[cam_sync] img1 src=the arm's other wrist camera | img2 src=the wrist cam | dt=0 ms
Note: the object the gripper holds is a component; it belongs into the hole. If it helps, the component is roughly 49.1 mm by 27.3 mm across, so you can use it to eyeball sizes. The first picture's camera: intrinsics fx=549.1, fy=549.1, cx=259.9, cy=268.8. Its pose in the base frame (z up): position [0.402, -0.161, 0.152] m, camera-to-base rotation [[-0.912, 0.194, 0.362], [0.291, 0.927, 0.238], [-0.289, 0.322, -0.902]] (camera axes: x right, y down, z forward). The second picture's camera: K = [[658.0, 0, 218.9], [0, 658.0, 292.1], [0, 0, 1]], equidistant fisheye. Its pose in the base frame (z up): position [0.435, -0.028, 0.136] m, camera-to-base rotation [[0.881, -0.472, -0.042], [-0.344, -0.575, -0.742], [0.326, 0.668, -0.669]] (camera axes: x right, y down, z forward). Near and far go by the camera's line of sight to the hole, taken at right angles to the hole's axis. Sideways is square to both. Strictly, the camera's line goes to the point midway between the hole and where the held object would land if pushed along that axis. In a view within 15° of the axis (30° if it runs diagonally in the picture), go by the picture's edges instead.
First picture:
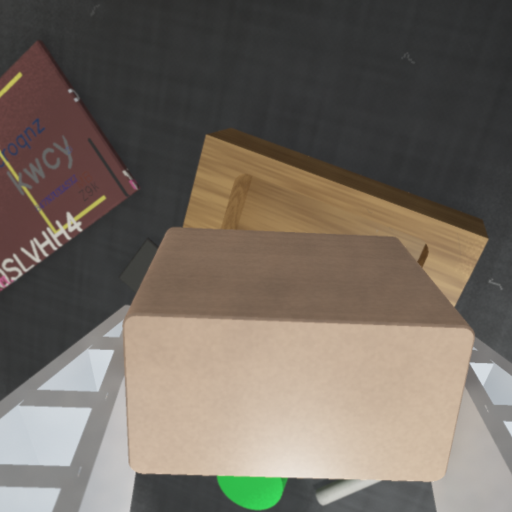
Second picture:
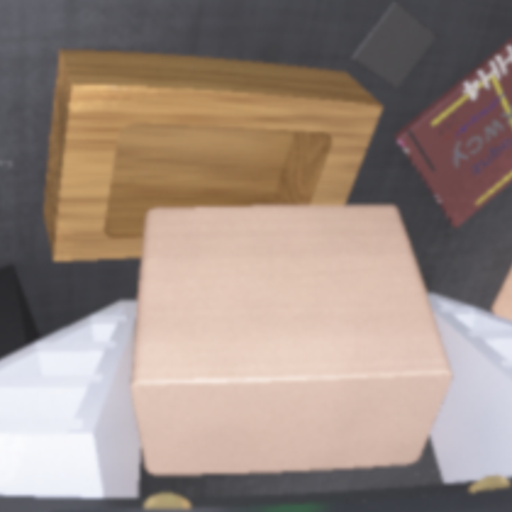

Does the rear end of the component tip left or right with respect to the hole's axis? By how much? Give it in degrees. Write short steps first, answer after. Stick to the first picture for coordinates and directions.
Leading end at (280, 291)
30 mm back along its center line: (289, 364)
If it were straight, that would be at (234, 356)
The difference has a component of 53.3 px right
At about 5.83 px/mm, that's 53.3 / 5.83 = 9.1 mm
Its rear end leans asin(9.1 / 30) = 18° that way, so its leading end points left
Final answer: 18° right
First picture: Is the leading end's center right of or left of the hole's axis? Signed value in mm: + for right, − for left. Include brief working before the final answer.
Leading end at (280, 291), hole at (312, 259)
Gap along the axis ≈ 26.7 mm
Pushed straight in, it lands at (306, 255)
Its miss has a component of 6.2 px left
Scale that way ≈ 3.79 px/mm
Offset = 6.2 / 3.79 = 1.6 mm
Final answer: -1.6
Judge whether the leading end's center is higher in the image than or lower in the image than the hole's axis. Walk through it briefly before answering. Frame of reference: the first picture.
Leading end at (280, 291), hole at (312, 259)
Gap along the axis ≈ 26.7 mm
Pushed straight in, it lands at (306, 255)
Its miss has a component of 3.7 px up in the image
Scale that way ≈ 3.65 px/mm
Offset = 3.7 / 3.65 = 1.0 mm
Final answer: higher
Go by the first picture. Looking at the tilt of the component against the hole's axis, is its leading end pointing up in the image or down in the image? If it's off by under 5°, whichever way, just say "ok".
ok
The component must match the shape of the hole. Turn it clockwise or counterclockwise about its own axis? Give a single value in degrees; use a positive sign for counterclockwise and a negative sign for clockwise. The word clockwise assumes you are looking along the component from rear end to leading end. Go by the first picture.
-14
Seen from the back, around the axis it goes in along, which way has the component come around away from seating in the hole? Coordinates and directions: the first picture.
Counterclockwise
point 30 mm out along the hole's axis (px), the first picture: (283, 302)
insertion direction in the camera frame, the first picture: [0.29, -0.32, 0.90]
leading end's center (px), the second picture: (271, 258)
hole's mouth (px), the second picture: (220, 184)
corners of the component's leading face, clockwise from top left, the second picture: (145, 208), (399, 204), (378, 302), (155, 308)
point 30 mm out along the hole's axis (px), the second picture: (270, 267)
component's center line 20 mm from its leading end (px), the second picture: (279, 332)
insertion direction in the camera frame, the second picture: [-0.33, -0.67, 0.67]
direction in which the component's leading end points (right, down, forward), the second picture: [-0.02, -0.70, 0.71]
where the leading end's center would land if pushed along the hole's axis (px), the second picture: (227, 186)
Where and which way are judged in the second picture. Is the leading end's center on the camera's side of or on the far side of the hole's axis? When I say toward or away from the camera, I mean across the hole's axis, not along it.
far side
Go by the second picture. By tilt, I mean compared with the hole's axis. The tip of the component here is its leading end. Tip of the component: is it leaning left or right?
Right.
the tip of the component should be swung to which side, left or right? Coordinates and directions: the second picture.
left
